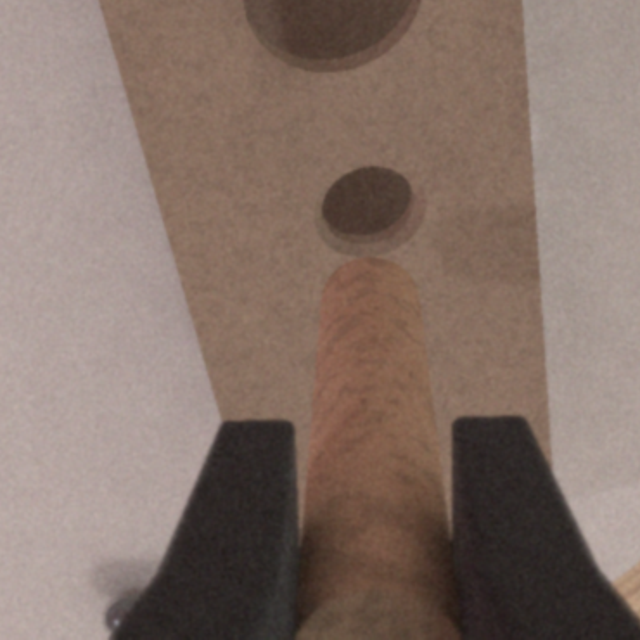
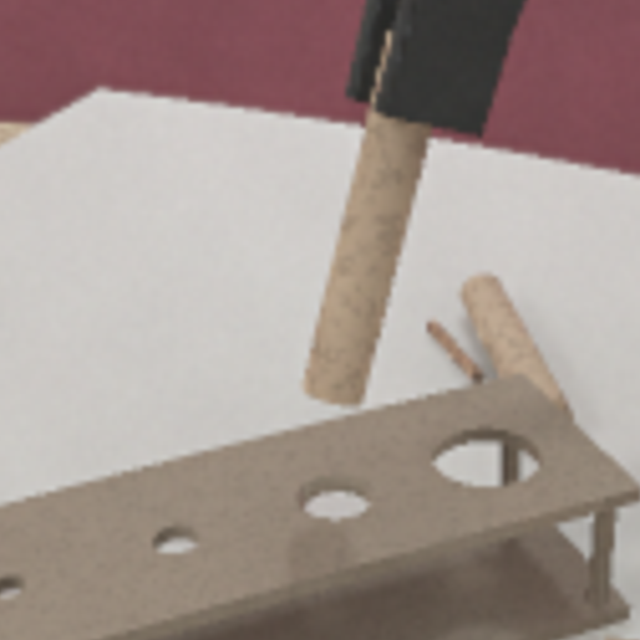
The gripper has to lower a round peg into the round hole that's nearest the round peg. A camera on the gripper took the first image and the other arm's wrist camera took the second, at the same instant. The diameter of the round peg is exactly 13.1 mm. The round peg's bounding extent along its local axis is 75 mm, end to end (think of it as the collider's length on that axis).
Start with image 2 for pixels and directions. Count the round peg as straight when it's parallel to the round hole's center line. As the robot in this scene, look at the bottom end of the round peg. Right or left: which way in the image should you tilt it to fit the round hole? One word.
right
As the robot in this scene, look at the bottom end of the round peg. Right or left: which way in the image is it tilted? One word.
left
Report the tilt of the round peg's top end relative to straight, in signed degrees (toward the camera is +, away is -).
-14°
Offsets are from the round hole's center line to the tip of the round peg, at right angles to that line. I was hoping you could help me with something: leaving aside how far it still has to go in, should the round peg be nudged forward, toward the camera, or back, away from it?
forward
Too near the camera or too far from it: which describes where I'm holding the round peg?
Too far from it.
